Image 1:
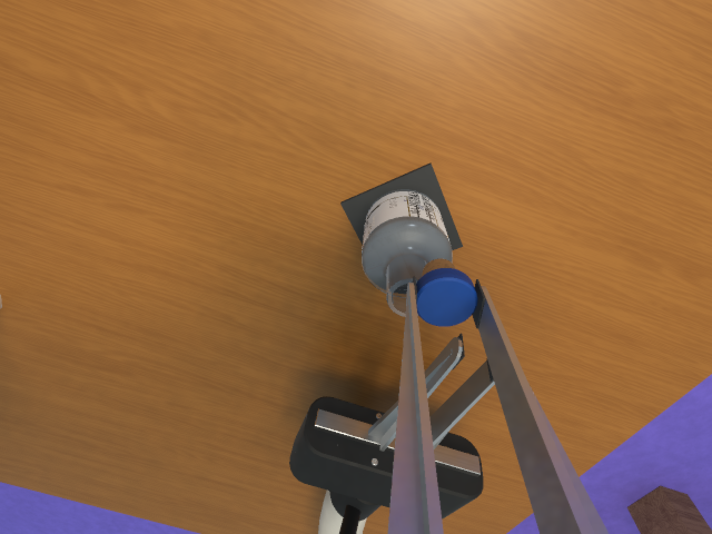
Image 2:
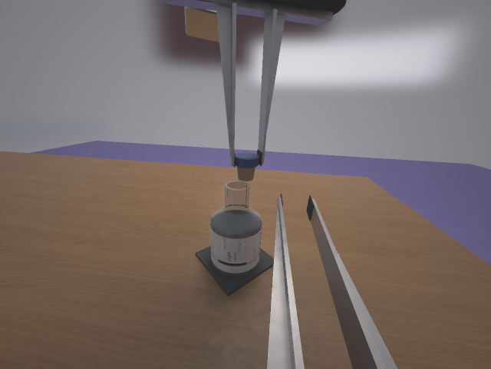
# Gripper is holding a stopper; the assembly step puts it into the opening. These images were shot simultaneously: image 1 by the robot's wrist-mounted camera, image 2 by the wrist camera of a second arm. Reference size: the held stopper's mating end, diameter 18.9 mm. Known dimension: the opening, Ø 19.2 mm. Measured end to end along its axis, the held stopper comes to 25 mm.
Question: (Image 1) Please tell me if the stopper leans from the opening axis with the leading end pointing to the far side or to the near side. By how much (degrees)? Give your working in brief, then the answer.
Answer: Leading end at (439, 272)
20 mm back along its center line: (444, 297)
If it were straight, that would be at (445, 297)
The difference has a component of 0.3 px to the far side
At about 1.85 px/mm, that's 0.3 / 1.85 = 0.2 mm
Its rear end leans asin(0.2 / 20) = 1° that way, so its leading end points to the near side
So: 1° to the near side
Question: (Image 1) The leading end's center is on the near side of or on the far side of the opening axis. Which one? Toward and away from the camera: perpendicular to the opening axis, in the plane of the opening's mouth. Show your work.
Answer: Image 1: leading end at (439, 272), opening at (410, 299)
Image 2: leading end at (245, 178), opening at (237, 185)
Let g be the gap along the axis, d the offset away from image 1's camera, and s the offset to the right in image 1
s ≈ 15.8 mm
In image 1 it looks -11.3 mm out along the axis: 0.59 g + 0.8 d - 0.06 s = -11.3
In image 2 it looks 7.2 mm out along the axis: 0.93 g - 0.34 d + 0.16 s = 7.2
Solving: g = 0.2 mm, d = -13.1 mm
So: near side
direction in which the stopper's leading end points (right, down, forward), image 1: [0.09, -0.51, 0.86]
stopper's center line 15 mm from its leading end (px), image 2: (246, 164)
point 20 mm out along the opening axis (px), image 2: (237, 165)
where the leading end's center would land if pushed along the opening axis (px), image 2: (245, 178)
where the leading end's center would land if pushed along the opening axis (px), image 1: (439, 272)
